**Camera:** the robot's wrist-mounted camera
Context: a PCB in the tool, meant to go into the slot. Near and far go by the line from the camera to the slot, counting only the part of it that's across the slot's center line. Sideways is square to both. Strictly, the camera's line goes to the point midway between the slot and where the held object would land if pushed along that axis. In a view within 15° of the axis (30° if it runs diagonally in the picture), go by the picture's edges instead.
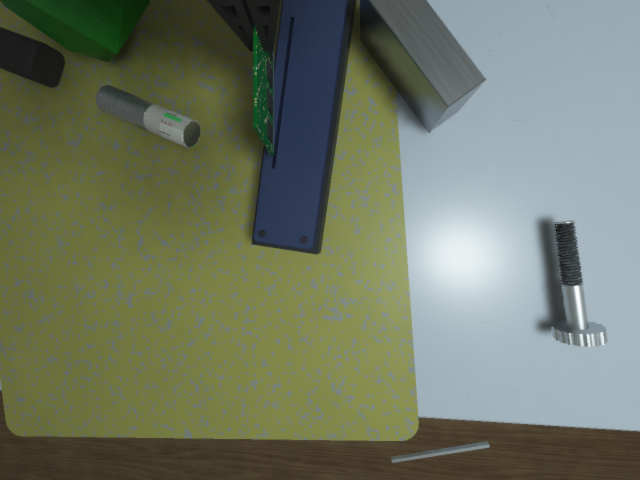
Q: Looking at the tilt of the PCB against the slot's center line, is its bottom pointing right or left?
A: left
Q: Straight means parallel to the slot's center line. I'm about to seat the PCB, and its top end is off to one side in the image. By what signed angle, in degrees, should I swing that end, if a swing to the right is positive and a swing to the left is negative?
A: -7°
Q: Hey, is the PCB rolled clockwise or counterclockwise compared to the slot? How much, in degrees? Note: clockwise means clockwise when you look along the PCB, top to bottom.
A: counterclockwise, 8°
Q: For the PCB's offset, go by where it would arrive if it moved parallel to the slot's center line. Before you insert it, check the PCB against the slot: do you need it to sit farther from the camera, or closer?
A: Closer
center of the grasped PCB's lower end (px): (272, 78)
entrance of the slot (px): (282, 94)
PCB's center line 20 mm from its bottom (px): (265, 56)
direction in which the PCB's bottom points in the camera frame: [0.01, 0.00, 1.00]
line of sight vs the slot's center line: 26°
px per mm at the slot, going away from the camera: 1.7
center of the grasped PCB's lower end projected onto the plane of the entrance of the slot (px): (277, 86)
